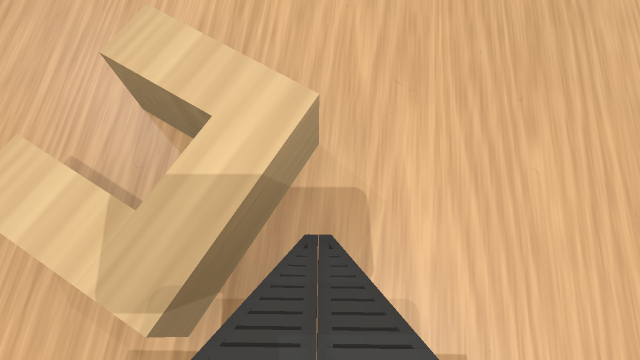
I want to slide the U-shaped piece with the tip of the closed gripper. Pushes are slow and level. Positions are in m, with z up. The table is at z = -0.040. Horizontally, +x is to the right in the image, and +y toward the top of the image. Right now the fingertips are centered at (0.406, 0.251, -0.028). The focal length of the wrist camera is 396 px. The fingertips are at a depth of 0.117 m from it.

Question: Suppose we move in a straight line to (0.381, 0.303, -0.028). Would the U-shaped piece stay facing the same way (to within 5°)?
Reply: No
